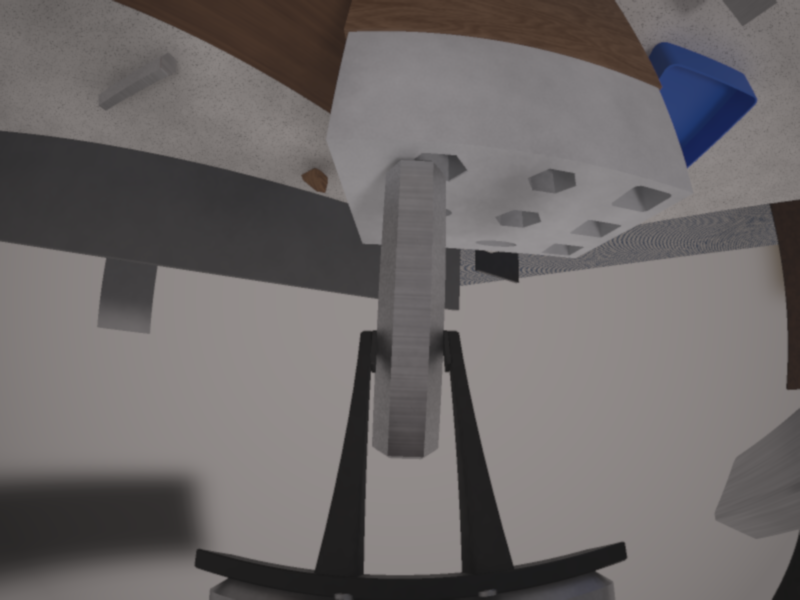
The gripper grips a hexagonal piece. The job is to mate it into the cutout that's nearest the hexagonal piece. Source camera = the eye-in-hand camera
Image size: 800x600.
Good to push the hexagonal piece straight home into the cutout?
No. Move the hexagonal piece 8.8 mm to the right. Then guide it straight in.
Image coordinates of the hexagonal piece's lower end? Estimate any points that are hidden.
(416, 171)
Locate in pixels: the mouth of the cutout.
(436, 168)
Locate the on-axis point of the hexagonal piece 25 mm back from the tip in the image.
(414, 225)
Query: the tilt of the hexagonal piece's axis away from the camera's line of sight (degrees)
60
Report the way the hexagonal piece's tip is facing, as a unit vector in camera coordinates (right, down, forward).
[0.04, -0.99, 0.14]
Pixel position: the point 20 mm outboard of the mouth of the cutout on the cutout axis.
(436, 210)
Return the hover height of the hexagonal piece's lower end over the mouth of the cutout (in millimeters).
2.3
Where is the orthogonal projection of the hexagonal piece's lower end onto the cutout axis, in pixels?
(436, 173)
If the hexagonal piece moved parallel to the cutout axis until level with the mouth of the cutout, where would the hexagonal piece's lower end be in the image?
(416, 167)
